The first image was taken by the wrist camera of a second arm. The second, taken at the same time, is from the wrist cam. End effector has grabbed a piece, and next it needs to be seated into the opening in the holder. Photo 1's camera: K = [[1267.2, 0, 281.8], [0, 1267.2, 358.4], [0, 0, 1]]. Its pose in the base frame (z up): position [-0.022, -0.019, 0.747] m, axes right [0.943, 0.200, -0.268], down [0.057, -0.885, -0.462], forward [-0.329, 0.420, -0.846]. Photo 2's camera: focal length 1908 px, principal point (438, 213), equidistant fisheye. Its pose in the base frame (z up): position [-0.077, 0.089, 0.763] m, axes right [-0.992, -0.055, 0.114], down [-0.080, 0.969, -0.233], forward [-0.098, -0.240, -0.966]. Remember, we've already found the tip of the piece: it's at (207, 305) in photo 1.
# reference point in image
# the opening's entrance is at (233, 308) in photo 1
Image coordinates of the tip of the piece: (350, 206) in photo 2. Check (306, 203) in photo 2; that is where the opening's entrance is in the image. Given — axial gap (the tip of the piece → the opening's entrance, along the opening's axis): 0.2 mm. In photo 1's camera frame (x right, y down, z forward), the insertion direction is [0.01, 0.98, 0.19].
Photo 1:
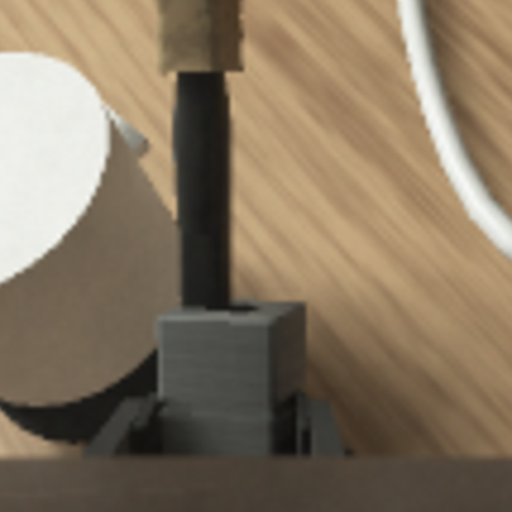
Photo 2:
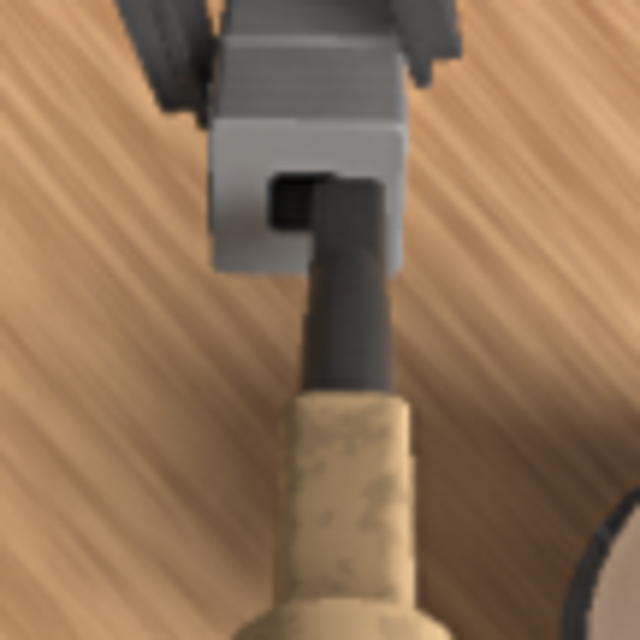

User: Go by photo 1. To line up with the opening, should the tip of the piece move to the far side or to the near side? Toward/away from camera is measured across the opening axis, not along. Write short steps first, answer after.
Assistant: Photo 1: leading end at (207, 305), opening at (233, 308)
Photo 2: leading end at (350, 206), opening at (306, 203)
Let g be the gap along the axis, d the offset away from photo 1's camera, and s the offset to the right in photo 1
s ≈ -3.3 mm
In photo 1 it looks 0.4 mm out along the axis: 0.99 g + 0.15 d = 0.4
In photo 2 it looks 0.1 mm out along the axis: 0.62 g + 0.74 d + 0.27 s = 0.1
Solving: g = 0.2 mm, d = 1.1 mm
Final answer: Near side
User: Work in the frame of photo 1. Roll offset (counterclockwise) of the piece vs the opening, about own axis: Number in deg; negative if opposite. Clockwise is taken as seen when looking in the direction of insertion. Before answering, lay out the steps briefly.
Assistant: Across its leading end, its midline runs from (185, 305) to (229, 306)
Matched to the opening, that would run from (185, 304) to (228, 306)
So it's rolled about 2° counterclockwise
Final answer: 2
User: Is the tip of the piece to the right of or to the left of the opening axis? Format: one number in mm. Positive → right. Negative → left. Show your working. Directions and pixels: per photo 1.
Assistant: Leading end at (207, 305), opening at (233, 308)
Gap along the axis ≈ 0.2 mm
Pushed straight in, it lands at (207, 307)
Its miss has a component of 26.0 px left
Scale that way ≈ 7.93 px/mm
Offset = 26.0 / 7.93 = 3.3 mm
Final answer: -3.3
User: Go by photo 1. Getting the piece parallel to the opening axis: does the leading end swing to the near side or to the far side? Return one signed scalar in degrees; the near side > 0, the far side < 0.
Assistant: 2
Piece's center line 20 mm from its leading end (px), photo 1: (203, 145)
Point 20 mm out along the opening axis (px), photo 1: (230, 147)
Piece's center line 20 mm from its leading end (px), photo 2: (347, 375)
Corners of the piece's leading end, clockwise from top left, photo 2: (312, 177), (386, 176), (386, 235), (314, 236)
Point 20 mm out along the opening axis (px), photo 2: (298, 378)
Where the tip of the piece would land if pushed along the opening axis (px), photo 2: (350, 204)
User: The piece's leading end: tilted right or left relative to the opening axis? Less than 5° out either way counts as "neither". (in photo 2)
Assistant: neither
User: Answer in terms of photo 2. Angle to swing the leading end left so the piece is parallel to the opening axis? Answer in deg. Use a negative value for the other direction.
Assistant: 0
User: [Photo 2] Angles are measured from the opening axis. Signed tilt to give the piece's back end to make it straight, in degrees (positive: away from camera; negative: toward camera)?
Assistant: +2°
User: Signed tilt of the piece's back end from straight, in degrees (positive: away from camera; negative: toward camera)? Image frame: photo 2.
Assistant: -2°
